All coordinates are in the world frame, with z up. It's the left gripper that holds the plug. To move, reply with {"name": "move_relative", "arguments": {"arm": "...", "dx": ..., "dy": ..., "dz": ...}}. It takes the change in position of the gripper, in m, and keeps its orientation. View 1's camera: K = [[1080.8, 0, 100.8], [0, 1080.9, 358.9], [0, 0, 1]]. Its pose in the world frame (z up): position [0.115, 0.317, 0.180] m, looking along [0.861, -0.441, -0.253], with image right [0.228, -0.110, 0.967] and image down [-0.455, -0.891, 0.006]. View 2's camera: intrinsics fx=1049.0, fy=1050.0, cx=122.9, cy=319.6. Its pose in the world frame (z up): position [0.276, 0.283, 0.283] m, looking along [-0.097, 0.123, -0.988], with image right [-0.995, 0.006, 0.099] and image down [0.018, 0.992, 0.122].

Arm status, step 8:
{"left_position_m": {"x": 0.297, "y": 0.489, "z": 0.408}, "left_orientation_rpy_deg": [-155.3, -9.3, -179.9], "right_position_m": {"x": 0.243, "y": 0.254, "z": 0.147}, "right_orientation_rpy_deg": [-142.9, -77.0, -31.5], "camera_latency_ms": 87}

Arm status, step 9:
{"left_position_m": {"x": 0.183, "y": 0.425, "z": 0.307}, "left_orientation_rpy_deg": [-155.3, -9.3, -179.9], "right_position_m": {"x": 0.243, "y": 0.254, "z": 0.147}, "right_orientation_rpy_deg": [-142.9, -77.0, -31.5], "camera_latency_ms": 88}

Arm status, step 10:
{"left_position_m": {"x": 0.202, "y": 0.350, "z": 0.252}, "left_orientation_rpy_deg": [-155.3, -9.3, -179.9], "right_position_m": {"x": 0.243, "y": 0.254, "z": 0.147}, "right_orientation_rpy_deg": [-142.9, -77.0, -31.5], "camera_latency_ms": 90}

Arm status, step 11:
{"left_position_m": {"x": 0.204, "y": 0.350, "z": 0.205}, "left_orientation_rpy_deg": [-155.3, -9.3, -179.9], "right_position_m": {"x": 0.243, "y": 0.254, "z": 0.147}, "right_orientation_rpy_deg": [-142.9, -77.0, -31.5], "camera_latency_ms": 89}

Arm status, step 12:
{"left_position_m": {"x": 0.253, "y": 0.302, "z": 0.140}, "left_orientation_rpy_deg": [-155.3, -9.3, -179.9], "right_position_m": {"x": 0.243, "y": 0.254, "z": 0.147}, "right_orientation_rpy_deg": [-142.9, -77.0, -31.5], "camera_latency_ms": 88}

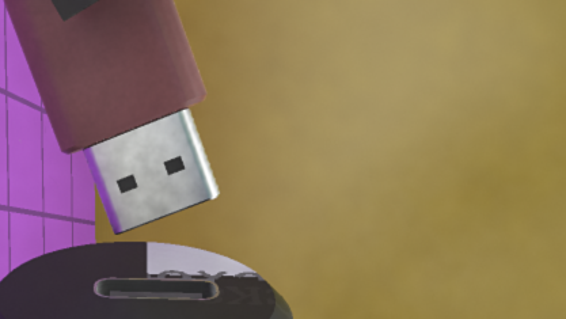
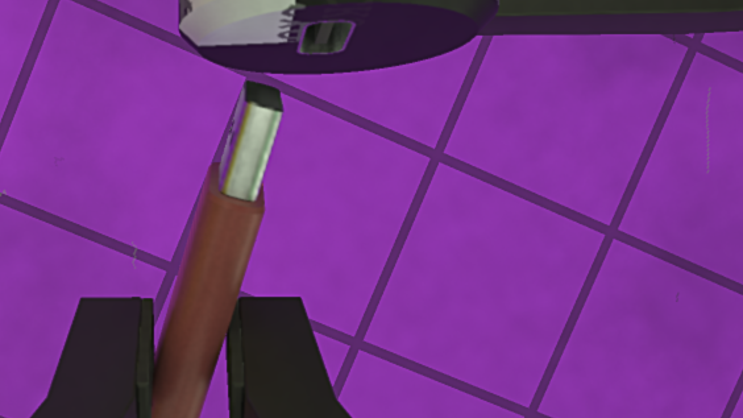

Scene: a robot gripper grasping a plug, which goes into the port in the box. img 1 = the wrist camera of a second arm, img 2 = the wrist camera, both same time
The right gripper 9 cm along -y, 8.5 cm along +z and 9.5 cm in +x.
{"name": "move_relative", "arguments": {"arm": "right", "dx": 0.095, "dy": -0.090, "dz": 0.085}}
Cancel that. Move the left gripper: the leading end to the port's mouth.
{"name": "move_relative", "arguments": {"arm": "left", "dx": -0.008, "dy": -0.007, "dz": -0.001}}
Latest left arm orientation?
[-155.3, -9.3, -179.9]
